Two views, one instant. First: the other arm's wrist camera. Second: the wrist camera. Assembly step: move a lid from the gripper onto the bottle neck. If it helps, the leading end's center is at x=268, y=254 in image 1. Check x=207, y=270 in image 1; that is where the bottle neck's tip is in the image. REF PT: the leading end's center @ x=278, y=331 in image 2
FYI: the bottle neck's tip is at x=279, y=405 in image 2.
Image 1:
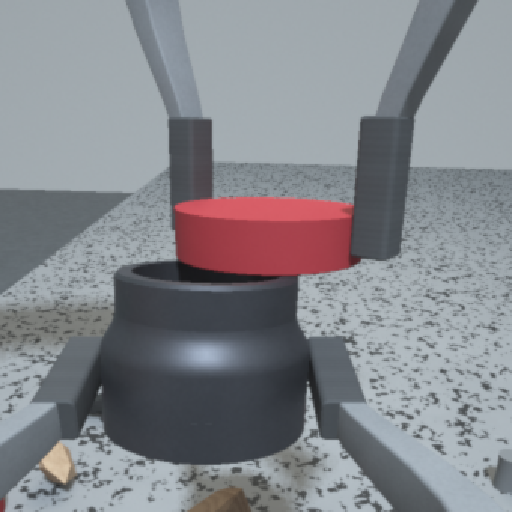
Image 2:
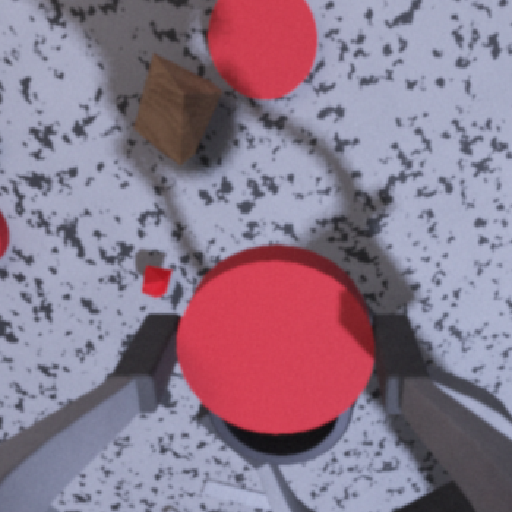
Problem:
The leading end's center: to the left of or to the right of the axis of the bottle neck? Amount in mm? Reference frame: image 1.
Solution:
right, 15.8 mm

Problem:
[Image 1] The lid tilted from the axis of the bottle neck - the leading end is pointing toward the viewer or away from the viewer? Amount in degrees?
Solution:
away, 4.8°

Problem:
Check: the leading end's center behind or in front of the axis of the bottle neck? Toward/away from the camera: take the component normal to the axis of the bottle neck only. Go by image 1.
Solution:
behind
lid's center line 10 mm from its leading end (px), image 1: x=269, y=218
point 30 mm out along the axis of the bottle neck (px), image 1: x=209, y=143
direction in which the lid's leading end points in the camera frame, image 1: [-0.01, 0.94, 0.35]
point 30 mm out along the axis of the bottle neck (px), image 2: x=268, y=465
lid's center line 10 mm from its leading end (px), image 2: x=276, y=349
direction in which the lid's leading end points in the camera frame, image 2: [0.01, -0.47, 0.88]
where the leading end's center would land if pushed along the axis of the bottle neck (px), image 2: x=279, y=328
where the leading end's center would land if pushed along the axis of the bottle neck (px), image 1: x=267, y=262
